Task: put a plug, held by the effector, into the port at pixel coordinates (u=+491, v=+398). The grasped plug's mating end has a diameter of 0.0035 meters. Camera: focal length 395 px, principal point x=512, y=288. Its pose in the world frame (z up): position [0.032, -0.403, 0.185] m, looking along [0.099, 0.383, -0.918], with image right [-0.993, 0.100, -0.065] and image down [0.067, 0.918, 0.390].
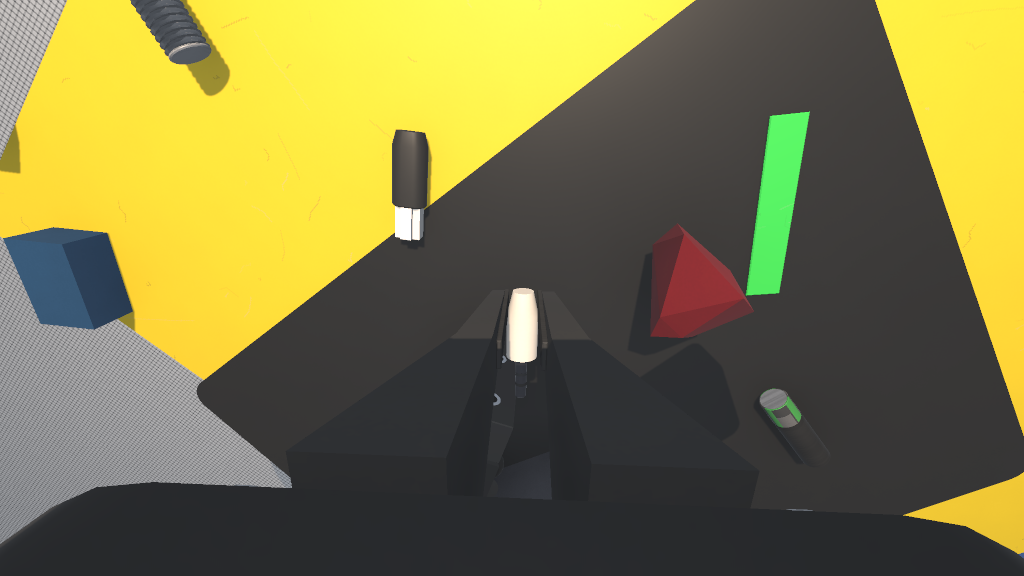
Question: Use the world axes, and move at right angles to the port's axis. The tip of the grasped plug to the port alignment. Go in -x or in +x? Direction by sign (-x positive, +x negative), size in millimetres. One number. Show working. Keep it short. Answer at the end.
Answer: Move right ≈ -8.5 mm, along [-0.91, 0.39, 0.16]
Move away from the camera ≈ 12.4 mm, along [-0.14, 0.06, -0.99]
x: -8.5 × -0.91 + 12.4 × -0.14 = 6.0 mm
Final answer: -6.0

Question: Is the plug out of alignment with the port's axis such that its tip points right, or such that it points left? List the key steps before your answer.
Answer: Tip at x=520, y=395
30 mm back along its center line: x=522, y=305
If it were straight, that would be at x=553, y=314
The difference has a component of 31.9 px left
At about 3.51 px/mm, that's 31.9 / 3.51 = 9.1 mm
Its back end leans asin(9.1 / 30) = 18° that way, so its tip points right
Final answer: Right

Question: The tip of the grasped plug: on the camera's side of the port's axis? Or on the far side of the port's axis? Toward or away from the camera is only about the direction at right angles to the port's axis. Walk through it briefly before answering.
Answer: Tip at x=520, y=395, port at x=491, y=398
Gap along the axis ≈ 15.2 mm
Pushed straight in, it lands at x=505, y=431
Its miss has a component of 24.6 px towards the camera
Scale that way ≈ 1.98 px/mm
Offset = 24.6 / 1.98 = 12.4 mm
Final answer: Camera's side

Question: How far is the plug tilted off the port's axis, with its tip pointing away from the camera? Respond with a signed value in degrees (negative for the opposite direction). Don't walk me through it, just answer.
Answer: -4

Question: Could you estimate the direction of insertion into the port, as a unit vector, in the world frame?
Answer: [0.40, 0.92, 0.00]

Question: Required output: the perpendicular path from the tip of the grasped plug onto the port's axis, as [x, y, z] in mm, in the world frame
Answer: [5.9, -2.6, -13.6]

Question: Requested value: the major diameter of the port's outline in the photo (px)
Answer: 12 px

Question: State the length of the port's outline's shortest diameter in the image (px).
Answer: 7 px

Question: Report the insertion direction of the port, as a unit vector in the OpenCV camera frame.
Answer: [-0.30, 0.87, 0.39]

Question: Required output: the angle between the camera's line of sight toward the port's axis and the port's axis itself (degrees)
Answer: 51°

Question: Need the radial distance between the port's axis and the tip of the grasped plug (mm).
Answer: 15.1 mm
